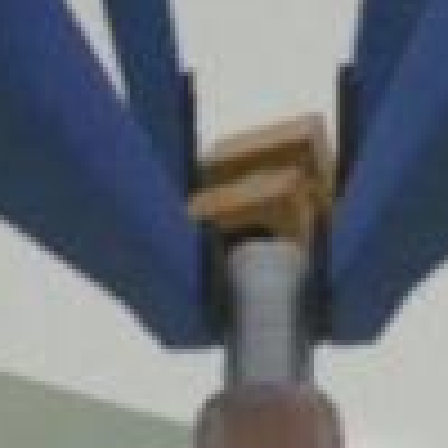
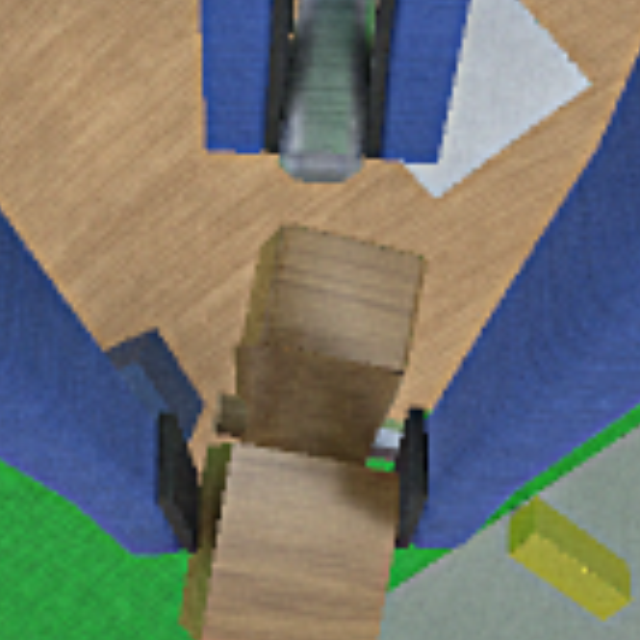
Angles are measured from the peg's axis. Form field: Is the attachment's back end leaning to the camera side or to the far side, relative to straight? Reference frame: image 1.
The back end leans 8° to the far side.

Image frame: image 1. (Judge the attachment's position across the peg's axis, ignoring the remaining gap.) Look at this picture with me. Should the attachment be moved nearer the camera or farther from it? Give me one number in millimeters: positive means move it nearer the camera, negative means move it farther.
+3.8 mm

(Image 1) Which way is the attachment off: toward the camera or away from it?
Away from the camera, 3.8 mm.

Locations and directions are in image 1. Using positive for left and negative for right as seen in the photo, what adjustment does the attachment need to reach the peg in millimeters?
-3.8 mm

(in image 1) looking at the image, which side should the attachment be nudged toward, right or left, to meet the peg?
right

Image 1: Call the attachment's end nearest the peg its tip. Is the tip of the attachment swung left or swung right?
It's swung left.
